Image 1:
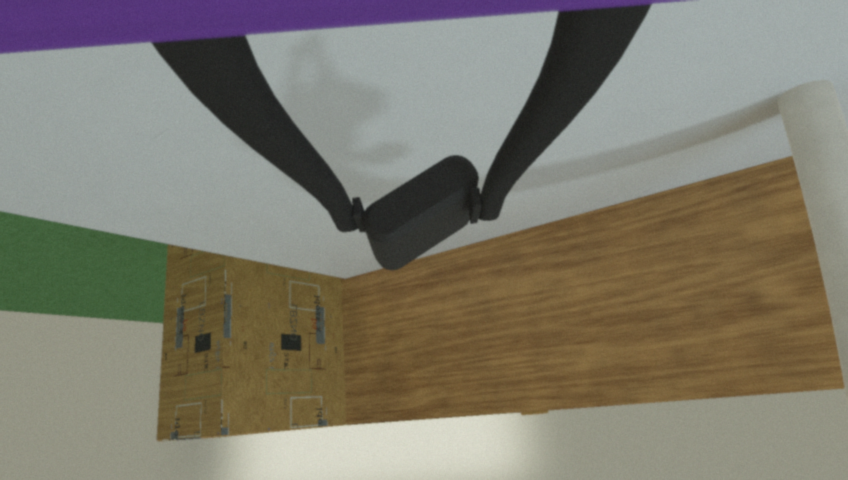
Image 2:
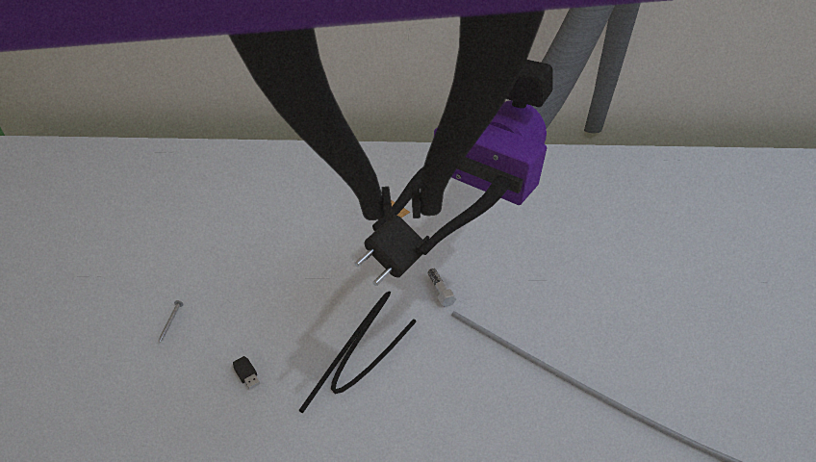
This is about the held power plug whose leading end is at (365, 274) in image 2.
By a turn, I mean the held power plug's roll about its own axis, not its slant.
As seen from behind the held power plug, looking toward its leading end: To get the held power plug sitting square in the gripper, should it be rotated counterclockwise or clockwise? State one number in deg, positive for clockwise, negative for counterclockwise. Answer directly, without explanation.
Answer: 29

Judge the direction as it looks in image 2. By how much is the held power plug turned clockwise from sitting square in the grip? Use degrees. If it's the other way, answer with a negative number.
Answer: 29

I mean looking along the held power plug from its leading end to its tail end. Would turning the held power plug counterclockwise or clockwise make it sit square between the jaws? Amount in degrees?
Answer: counterclockwise, 29°
